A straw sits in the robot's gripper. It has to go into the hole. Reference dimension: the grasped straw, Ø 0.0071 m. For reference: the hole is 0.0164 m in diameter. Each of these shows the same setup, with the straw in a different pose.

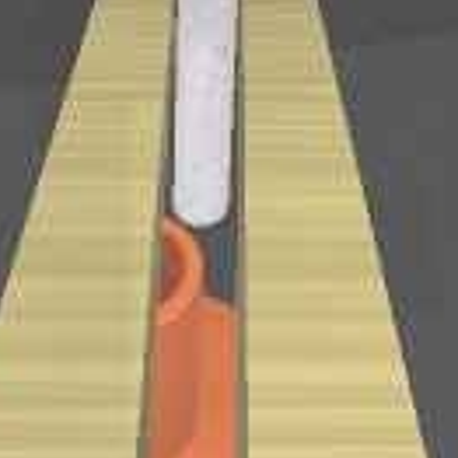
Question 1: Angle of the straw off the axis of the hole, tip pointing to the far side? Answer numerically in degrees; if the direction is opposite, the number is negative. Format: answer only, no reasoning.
0
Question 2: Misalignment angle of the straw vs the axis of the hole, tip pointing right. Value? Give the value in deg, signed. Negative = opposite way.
0
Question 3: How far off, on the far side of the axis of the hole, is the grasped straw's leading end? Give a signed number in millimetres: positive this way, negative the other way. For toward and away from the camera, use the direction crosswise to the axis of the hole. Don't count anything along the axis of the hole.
-4
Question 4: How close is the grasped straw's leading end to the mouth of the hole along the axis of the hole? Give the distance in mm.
15 mm

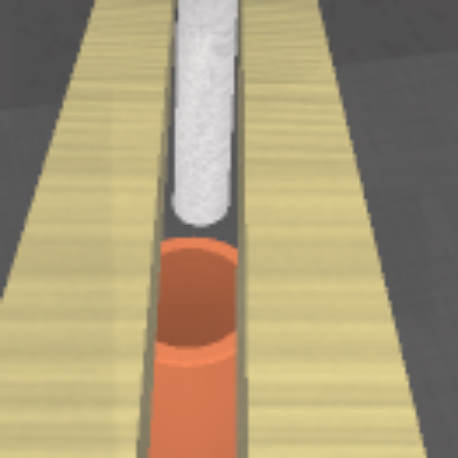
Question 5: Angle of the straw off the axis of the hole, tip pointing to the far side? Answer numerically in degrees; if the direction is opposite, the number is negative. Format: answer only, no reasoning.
0
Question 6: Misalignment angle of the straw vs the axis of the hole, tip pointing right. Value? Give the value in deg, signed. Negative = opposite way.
0
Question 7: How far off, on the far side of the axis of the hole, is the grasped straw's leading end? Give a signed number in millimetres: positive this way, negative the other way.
3
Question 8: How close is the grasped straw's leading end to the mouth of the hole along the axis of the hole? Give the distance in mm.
14 mm

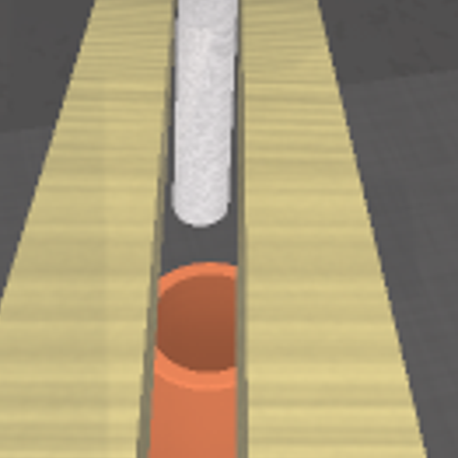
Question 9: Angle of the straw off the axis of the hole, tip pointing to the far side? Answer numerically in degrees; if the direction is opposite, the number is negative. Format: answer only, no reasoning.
0
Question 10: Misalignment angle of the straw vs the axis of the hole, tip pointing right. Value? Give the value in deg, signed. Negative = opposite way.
0
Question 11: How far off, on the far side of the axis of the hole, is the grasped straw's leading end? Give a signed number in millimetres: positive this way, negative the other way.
0
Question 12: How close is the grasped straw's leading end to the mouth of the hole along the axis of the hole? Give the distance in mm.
22 mm

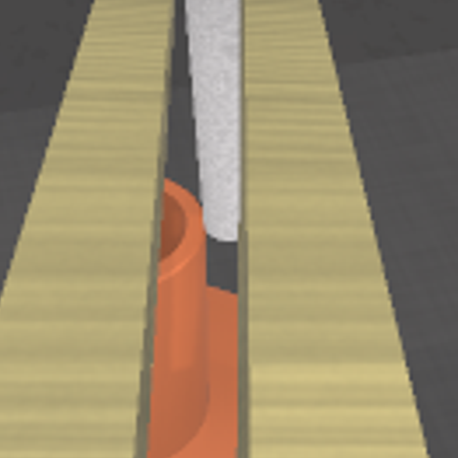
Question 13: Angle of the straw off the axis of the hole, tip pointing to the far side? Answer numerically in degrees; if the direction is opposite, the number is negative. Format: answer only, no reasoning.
0
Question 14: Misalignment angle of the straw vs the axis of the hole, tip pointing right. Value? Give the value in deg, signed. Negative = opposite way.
3
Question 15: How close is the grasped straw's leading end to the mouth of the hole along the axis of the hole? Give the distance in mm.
0 mm
